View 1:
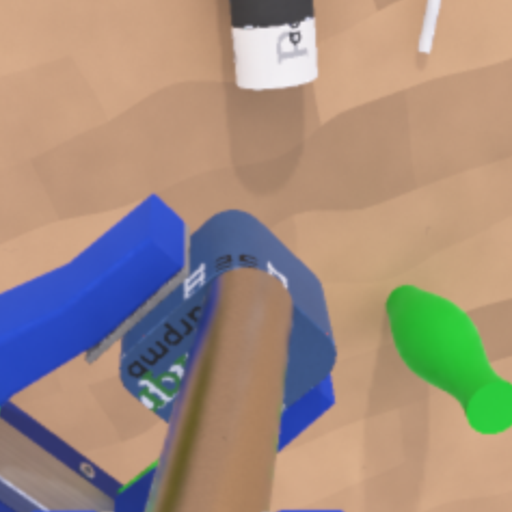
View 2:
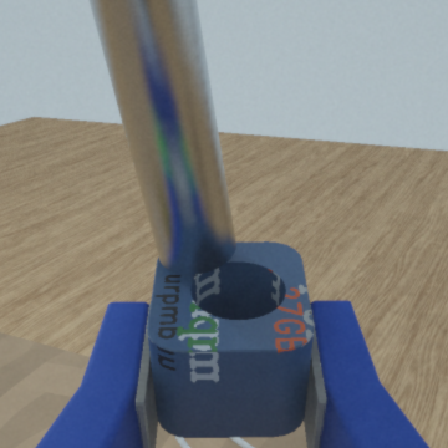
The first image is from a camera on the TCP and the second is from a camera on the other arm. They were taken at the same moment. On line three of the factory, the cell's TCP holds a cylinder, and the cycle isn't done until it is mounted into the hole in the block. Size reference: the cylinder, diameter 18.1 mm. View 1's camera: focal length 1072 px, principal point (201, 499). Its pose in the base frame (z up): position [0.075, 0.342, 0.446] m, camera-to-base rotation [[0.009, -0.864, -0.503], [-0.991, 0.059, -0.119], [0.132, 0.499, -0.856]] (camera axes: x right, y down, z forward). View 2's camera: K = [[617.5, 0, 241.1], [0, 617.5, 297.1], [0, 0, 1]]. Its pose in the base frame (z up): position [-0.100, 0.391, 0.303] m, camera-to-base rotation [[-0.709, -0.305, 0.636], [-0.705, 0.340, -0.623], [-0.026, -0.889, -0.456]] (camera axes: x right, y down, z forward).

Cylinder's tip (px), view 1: (247, 310)
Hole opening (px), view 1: (234, 370)
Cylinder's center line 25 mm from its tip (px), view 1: (235, 374)
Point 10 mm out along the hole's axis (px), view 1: (236, 397)
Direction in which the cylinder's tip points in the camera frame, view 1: [0.12, -0.59, 0.80]
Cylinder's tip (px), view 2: (197, 249)
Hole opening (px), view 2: (238, 289)
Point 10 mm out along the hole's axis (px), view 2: (238, 250)
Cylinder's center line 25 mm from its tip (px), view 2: (176, 152)
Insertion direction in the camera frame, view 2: [-0.01, 0.79, 0.62]
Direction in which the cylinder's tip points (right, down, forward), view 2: [0.12, 0.74, 0.67]
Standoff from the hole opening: 2 mm
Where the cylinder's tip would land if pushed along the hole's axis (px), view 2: (197, 257)
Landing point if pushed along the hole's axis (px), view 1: (247, 304)

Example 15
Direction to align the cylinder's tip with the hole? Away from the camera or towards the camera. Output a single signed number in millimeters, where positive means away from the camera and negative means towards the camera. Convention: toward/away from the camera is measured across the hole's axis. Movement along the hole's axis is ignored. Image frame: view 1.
15

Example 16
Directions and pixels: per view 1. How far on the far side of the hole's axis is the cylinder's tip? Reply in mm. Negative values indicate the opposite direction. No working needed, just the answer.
-15

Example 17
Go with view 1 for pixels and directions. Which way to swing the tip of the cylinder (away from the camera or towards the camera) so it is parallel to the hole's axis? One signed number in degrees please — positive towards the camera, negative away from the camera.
4

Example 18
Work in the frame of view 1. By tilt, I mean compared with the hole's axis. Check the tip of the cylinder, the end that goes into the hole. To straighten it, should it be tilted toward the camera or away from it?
Toward the camera

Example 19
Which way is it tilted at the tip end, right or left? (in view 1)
right

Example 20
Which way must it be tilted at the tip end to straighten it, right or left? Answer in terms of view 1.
left

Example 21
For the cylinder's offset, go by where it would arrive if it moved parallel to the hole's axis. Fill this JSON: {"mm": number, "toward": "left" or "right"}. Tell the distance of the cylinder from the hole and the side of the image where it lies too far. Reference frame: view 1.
{"mm": 4, "toward": "right"}

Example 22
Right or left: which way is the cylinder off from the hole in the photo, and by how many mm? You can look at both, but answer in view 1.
Right, 4 mm
